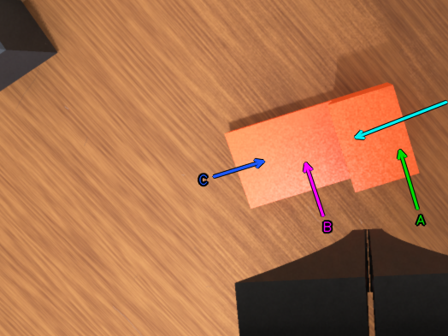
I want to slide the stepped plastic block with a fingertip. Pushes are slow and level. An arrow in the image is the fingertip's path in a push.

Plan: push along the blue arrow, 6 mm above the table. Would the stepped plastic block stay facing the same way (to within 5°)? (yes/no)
yes
